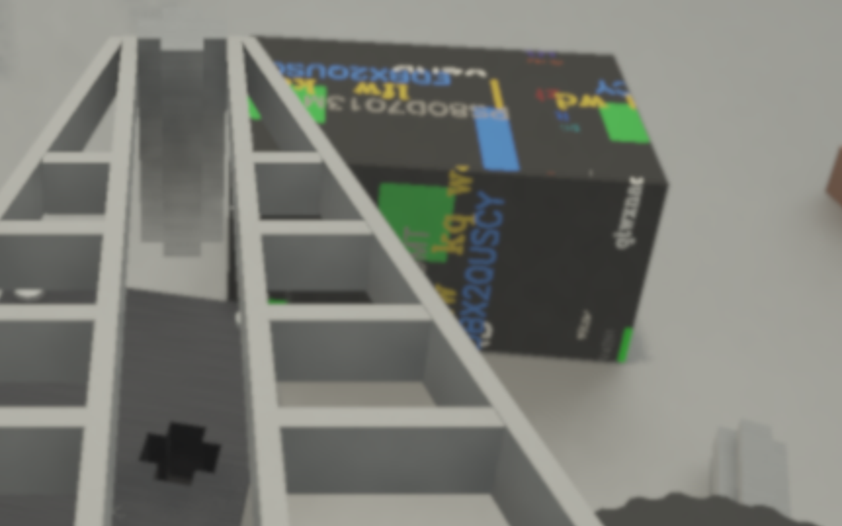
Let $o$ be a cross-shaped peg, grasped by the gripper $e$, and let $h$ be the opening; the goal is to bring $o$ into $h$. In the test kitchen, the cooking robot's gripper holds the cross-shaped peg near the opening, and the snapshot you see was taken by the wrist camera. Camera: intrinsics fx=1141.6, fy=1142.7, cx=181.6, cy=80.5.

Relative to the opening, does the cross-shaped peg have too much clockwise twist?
No.
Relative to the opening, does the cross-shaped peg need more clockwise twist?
Yes.
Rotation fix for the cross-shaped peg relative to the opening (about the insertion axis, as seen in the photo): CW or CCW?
CW
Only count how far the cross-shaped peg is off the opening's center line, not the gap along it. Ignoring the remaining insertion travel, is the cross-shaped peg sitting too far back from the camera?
No.
